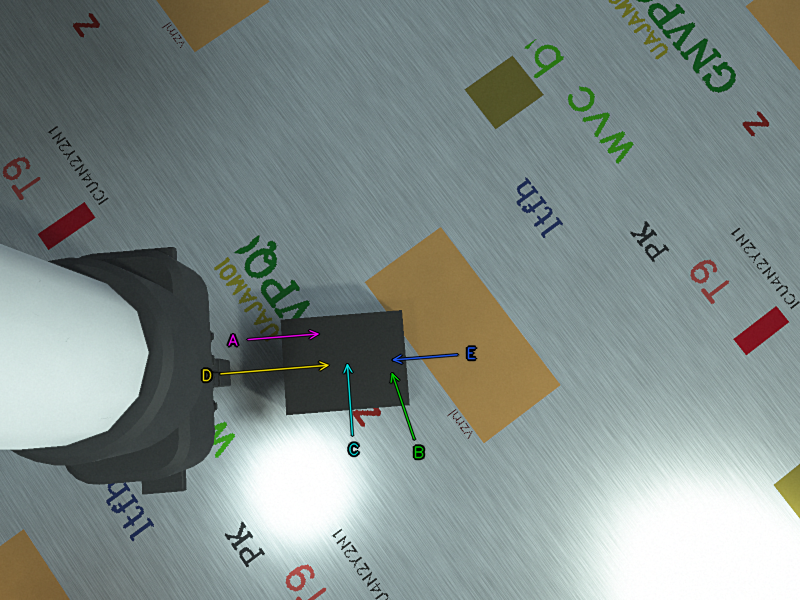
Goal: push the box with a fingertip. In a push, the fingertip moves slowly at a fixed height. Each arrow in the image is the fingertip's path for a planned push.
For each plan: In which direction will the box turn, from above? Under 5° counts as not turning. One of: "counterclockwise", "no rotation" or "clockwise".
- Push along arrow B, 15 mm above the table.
counterclockwise
